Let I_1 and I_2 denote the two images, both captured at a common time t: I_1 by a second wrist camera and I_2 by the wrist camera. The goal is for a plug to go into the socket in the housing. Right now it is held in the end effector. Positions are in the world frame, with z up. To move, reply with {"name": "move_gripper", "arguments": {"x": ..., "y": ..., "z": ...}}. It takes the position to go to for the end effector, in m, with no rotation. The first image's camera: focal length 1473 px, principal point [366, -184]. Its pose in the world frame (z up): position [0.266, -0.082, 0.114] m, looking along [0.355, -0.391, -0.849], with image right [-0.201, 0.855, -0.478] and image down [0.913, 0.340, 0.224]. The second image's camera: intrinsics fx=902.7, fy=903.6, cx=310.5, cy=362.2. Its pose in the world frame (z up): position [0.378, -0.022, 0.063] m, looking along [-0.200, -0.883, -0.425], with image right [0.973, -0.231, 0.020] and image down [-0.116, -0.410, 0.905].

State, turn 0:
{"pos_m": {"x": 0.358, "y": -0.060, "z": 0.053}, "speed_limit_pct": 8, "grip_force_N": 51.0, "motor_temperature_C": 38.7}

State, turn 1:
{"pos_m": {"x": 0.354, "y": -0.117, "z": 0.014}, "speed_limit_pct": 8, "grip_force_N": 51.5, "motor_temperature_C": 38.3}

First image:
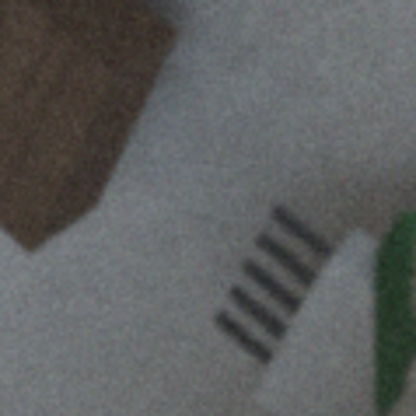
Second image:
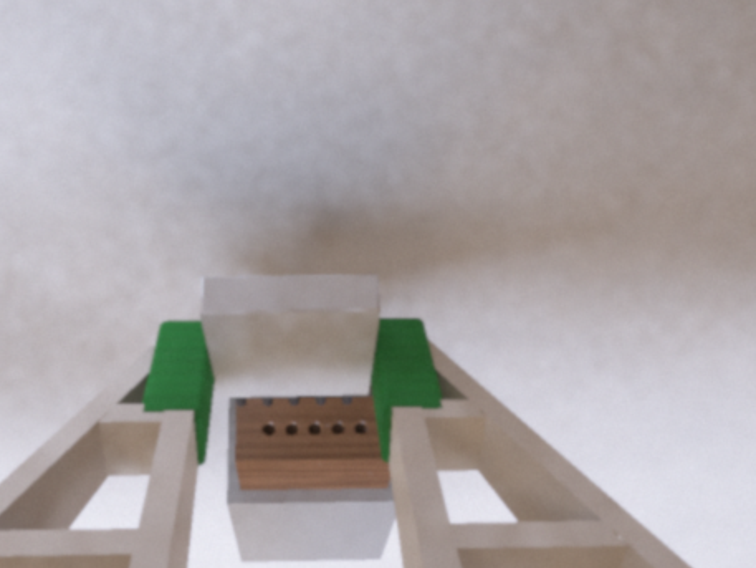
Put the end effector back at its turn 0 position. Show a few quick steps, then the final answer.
Now at {"x": 0.354, "y": -0.117, "z": 0.014}
Move by {"x": 0.004, "y": 0.057, "z": 0.039}
x: 0.354 + 0.004 = 0.358
y: -0.117 + 0.057 = -0.060
z: 0.014 + 0.039 = 0.053
So: {"name": "move_gripper", "arguments": {"x": 0.358, "y": -0.060, "z": 0.053}}
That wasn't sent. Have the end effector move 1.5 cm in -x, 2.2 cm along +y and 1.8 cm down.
{"name": "move_gripper", "arguments": {"x": 0.339, "y": -0.095, "z": -0.004}}
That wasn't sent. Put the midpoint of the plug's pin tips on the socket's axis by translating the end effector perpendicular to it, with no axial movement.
{"name": "move_gripper", "arguments": {"x": 0.357, "y": -0.118, "z": 0.011}}
